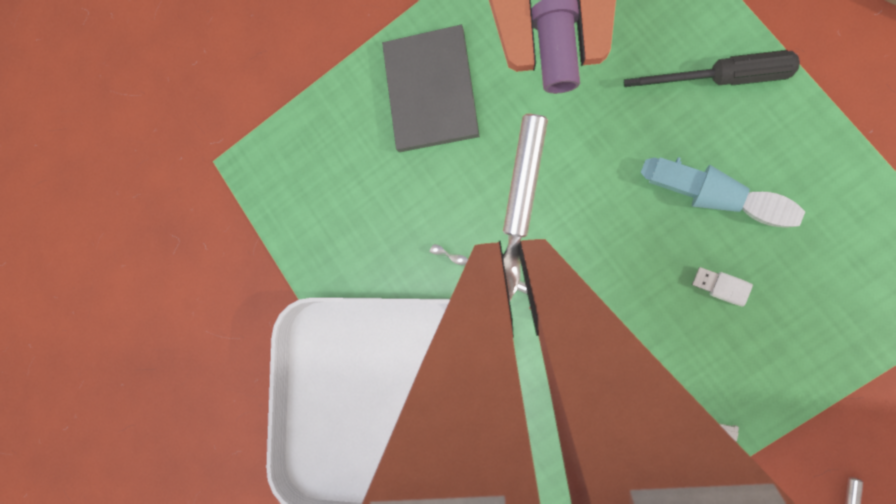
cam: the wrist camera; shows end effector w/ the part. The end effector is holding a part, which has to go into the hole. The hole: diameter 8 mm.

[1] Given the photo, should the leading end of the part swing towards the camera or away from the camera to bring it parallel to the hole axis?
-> away
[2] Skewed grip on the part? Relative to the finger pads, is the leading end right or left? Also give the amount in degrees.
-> right, 14°
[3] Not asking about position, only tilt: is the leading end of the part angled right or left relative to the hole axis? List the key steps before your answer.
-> Leading end at (535, 115)
30 mm back along its center line: (517, 220)
If it were straight, that would be at (545, 220)
The difference has a component of 28.8 px left
At about 3.59 px/mm, that's 28.8 / 3.59 = 8.0 mm
Its back end leans asin(8.0 / 30) = 15° that way, so its leading end points right
Answer: right
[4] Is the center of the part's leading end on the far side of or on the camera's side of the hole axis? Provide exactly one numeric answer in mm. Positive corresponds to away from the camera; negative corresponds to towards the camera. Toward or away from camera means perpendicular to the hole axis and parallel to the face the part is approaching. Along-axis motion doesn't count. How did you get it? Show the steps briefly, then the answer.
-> Leading end at (535, 115), hole at (561, 87)
Gap along the axis ≈ 8.3 mm
Pushed straight in, it lands at (533, 87)
Its miss has a component of 4.3 px towards the camera
Scale that way ≈ 1.26 px/mm
Offset = 4.3 / 1.26 = 3.4 mm
Answer: -3.4
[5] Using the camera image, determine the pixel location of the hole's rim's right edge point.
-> (575, 85)
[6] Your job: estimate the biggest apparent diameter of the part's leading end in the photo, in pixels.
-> 21 px
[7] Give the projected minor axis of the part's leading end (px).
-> 3 px
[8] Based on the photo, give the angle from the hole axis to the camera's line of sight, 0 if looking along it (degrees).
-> 70°
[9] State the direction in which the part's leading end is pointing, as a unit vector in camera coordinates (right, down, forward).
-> [0.16, -0.98, -0.11]
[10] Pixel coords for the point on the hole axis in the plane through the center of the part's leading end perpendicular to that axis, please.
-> (564, 115)
